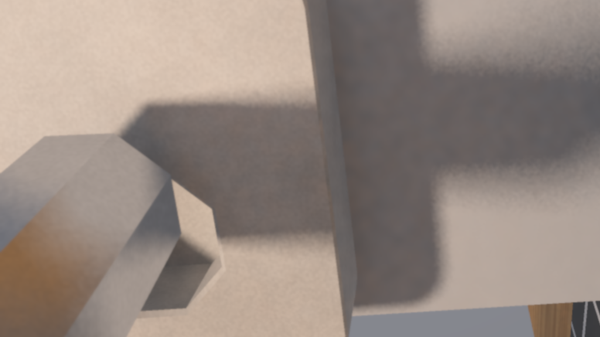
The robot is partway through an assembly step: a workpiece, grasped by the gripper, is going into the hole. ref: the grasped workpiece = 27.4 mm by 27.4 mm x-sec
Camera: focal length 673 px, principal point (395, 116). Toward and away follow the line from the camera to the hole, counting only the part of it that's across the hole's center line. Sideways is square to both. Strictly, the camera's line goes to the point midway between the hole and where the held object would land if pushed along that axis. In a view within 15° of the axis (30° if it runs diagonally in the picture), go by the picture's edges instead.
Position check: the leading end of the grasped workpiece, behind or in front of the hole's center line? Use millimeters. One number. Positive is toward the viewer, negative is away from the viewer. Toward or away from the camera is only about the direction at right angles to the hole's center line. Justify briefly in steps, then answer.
Tip at (96, 208), hole at (139, 245)
Gap along the axis ≈ 12.7 mm
Pushed straight in, it lands at (126, 180)
Its miss has a component of 42.2 px toward the viewer
Scale that way ≈ 4.66 px/mm
Offset = 42.2 / 4.66 = 9.1 mm
Answer: 9.1

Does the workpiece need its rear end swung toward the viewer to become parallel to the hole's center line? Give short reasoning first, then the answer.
If it were straight, the workpiece would be seen about 34° from end-on
It's seen about 37° from end-on
Its rear end leans 37 - 34 = 3° away from the viewer, so its tip points toward the viewer
Answer: Yes

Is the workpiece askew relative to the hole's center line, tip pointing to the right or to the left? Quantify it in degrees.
5° left

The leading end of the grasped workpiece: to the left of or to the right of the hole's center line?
Left
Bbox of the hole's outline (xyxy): [60, 172, 218, 314]
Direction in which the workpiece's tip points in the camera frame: [-0.01, -0.37, 0.93]
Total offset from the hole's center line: 13.7 mm
